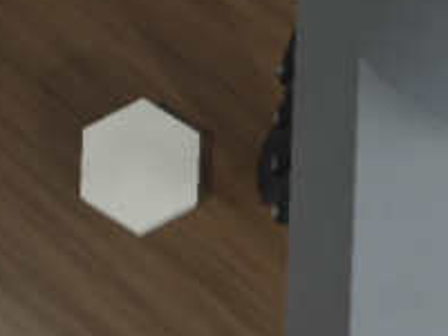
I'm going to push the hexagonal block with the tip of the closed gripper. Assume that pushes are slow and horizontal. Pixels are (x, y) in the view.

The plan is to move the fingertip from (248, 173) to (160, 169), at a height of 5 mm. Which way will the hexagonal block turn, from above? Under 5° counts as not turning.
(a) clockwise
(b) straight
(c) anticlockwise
b

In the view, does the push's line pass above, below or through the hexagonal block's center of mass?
Through it

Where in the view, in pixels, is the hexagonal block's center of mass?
(140, 169)

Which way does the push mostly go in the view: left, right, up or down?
left
